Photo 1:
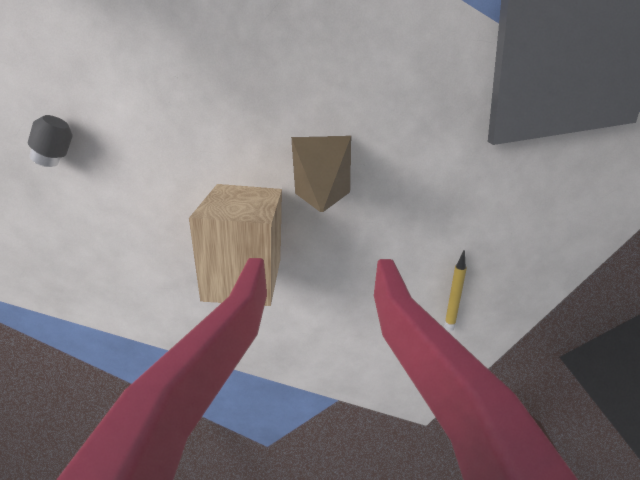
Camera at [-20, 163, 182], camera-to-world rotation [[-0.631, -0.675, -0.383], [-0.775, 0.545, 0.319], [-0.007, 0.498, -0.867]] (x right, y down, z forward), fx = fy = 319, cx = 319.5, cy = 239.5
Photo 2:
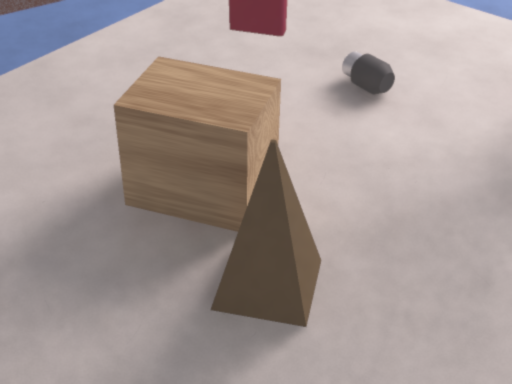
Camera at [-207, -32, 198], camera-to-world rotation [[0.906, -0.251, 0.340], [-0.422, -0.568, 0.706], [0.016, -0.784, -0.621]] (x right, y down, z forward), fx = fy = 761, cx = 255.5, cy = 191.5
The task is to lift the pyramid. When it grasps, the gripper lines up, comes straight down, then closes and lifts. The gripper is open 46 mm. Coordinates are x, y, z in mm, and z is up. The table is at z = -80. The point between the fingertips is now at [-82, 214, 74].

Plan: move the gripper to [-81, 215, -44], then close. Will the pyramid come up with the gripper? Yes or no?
Yes
